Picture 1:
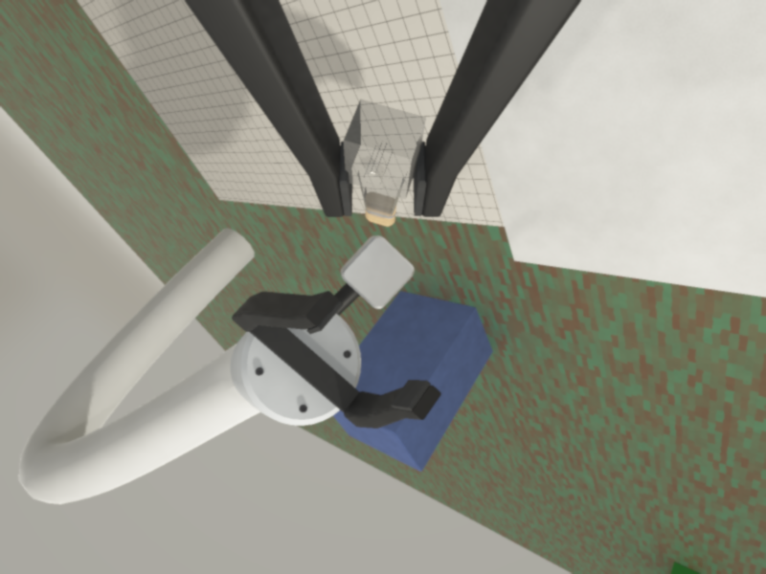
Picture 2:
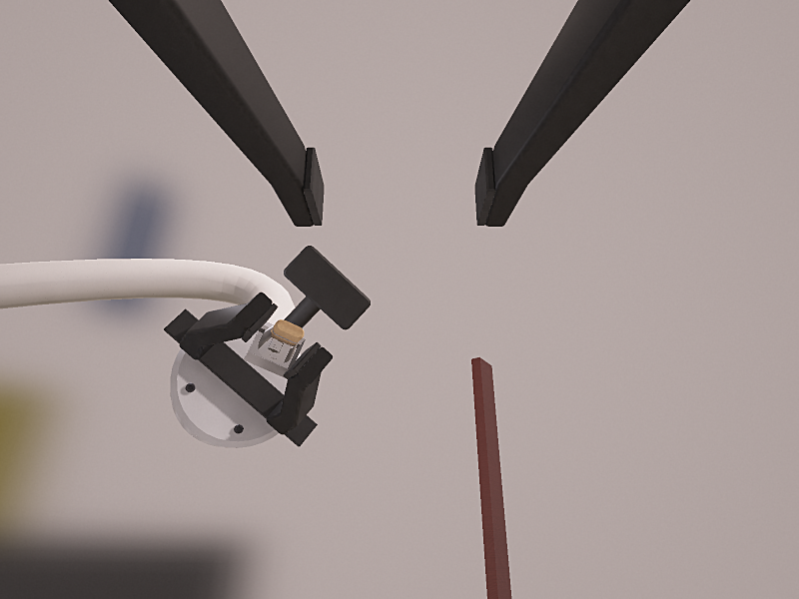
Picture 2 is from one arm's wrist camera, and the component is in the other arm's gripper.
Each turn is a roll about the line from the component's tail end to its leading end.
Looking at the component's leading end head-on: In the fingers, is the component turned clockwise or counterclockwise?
counterclockwise

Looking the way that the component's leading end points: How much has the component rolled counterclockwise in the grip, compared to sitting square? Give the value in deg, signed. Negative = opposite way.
-17.5

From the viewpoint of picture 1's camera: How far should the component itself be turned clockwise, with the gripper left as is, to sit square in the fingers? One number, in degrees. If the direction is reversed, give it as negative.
-17.5

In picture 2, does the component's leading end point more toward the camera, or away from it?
toward
